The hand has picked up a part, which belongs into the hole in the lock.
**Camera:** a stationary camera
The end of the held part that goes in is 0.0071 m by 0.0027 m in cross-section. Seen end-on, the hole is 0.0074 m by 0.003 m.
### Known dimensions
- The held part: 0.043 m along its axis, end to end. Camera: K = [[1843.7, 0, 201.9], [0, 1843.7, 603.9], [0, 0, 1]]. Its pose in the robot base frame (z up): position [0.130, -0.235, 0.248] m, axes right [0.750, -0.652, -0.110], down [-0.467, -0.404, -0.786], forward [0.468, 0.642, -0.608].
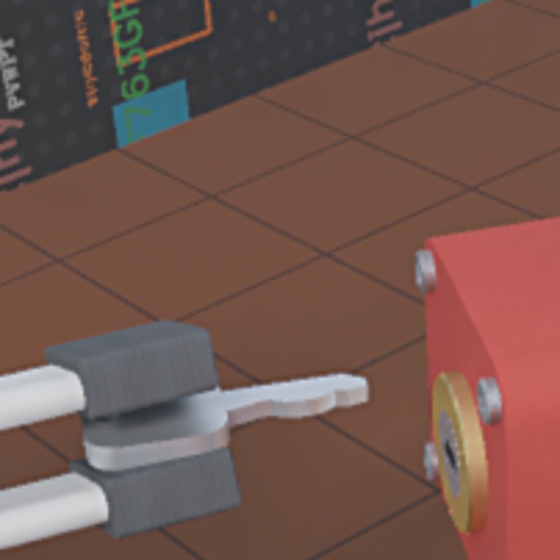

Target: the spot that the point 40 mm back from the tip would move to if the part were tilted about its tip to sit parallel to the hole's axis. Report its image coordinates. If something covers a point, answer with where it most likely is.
(101, 432)
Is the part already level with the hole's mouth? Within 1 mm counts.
No
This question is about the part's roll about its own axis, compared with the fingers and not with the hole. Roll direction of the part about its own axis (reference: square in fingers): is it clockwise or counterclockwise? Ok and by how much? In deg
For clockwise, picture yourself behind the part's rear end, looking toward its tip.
Hard to tell from this view: somewhere between 29° clockwise and 1° clockwise. I'd look again from closer, or from another side.
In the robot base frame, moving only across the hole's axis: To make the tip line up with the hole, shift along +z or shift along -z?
-z
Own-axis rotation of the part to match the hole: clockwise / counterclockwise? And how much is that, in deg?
Can't tell exactly from this view: somewhere between 20° clockwise and 8° counterclockwise. I'd look again from closer, or from another side.
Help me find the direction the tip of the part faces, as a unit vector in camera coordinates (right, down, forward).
[0.99, -0.15, 0.04]
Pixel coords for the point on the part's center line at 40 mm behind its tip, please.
(100, 428)
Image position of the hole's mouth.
(450, 454)
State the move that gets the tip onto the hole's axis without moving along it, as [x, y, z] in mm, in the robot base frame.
[-5.5, -8.2, -7.2]
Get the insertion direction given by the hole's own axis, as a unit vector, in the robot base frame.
[0.83, -0.55, 0.00]
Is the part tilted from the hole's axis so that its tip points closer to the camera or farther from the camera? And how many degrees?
Farther, 1°
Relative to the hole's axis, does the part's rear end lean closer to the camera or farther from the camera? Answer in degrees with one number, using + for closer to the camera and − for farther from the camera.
+1
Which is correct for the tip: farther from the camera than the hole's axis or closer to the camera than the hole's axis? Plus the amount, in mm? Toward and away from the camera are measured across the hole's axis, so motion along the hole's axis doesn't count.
Can't tell exactly from this view: somewhere between 0 mm and 10 mm farther. I'd look again from closer, or from another side.
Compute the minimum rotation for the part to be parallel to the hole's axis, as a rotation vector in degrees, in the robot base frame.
[-1, -1, 0]
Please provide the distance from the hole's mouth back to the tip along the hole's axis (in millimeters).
10 mm
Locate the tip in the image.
(366, 389)
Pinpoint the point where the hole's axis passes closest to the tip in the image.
(382, 465)
